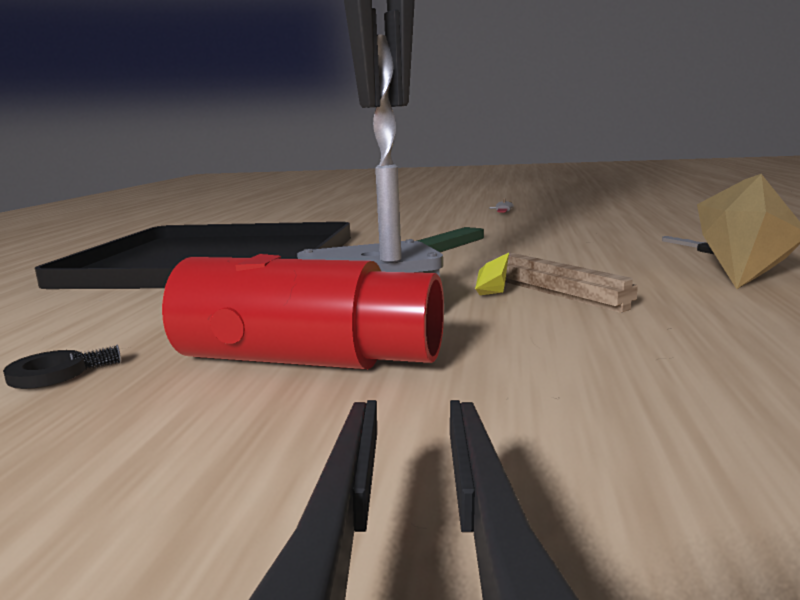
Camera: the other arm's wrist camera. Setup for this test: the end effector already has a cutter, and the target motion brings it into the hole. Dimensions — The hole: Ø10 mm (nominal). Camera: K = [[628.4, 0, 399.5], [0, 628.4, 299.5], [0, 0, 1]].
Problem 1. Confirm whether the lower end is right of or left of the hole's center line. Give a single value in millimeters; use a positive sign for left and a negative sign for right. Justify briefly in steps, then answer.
Lower end at [391, 260], hole at [371, 253]
Gap along the axis ≈ 0.5 mm
Pushed straight in, it lands at [391, 261]
Its miss has a component of 19.0 px right
Scale that way ≈ 2.2 px/mm
Offset = 19.0 / 2.2 = 8.6 mm
Answer: -8.6

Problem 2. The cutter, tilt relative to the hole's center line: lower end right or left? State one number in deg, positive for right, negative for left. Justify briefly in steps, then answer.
Lower end at [391, 260]
50 mm back along its center line: [385, 143]
If it were straight, that would be at [385, 143]
The difference has a component of 0.0 px right
At about 2.4 px/mm, that's 0.0 / 2.4 = 0.0 mm
Its rear end leans asin(0.0 / 50) = 0° that way
Answer: 0
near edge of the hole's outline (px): [371, 256]
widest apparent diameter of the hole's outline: 21 px
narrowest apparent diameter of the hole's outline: 4 px
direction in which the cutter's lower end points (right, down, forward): [0.04, 0.96, 0.28]
